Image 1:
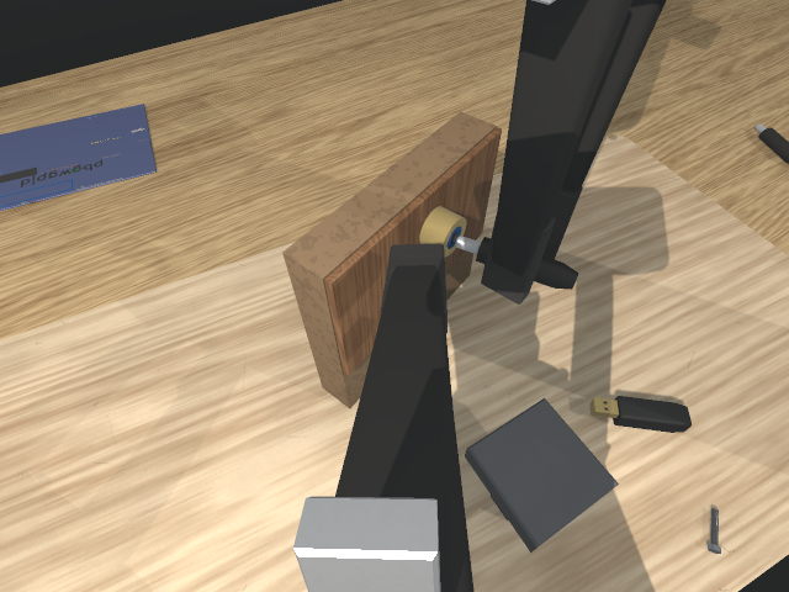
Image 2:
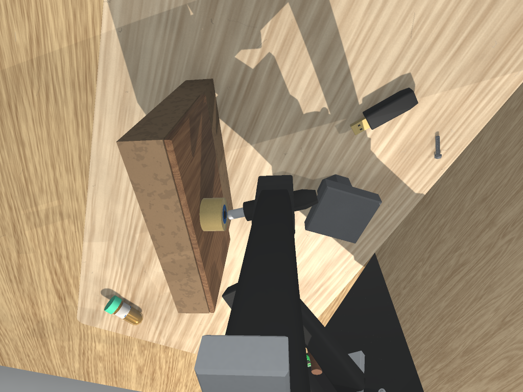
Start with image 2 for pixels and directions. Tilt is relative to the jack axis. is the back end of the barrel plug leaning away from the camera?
no

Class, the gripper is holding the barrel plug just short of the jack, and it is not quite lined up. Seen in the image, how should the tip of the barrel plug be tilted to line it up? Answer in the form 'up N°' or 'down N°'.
up 10°

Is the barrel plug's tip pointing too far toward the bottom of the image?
Yes
